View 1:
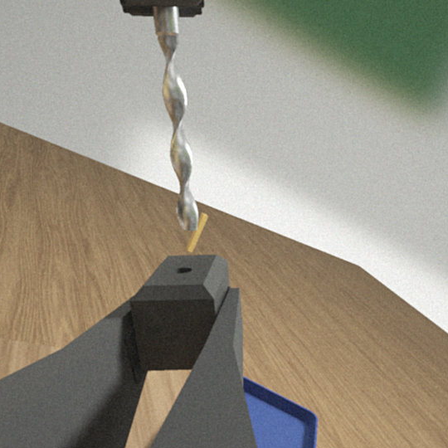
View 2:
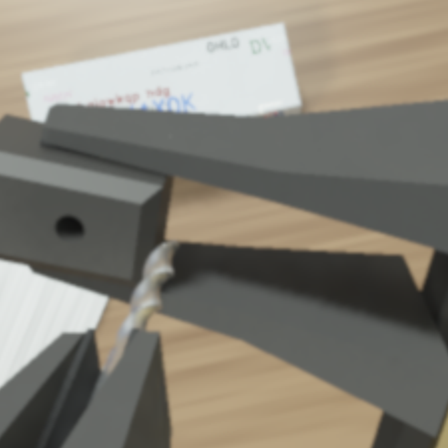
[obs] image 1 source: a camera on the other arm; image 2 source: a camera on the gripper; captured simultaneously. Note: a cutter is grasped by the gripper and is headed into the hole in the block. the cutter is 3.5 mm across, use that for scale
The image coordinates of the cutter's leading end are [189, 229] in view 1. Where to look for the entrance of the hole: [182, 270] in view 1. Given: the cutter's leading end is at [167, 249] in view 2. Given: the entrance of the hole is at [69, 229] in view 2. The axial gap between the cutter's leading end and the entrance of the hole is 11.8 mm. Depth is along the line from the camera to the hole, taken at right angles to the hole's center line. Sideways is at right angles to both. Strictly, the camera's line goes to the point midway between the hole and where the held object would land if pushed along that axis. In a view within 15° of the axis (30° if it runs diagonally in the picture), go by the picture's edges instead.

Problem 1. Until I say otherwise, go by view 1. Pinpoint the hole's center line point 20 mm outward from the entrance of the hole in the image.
[170, 170]

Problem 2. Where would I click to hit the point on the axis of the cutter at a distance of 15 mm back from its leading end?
[178, 132]

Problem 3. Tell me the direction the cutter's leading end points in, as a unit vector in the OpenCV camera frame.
[0.01, 0.92, 0.39]

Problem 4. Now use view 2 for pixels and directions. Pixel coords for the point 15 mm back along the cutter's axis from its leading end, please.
[147, 302]

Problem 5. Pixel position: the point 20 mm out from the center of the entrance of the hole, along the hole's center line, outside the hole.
[30, 293]

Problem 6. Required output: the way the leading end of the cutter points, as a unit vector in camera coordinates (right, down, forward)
[-0.02, -0.50, 0.87]

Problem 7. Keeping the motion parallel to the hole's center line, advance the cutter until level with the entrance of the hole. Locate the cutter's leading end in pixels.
[180, 214]

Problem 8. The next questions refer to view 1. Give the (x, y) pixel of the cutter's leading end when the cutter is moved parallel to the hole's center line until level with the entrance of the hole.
[196, 294]

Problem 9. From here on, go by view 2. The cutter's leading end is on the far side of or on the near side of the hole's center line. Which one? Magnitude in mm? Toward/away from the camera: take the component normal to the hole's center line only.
9.2 mm to the near side

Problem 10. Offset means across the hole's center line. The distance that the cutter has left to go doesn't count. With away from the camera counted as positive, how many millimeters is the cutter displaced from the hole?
-9.2 mm

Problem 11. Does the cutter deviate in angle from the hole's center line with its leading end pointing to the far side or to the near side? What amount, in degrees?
0°
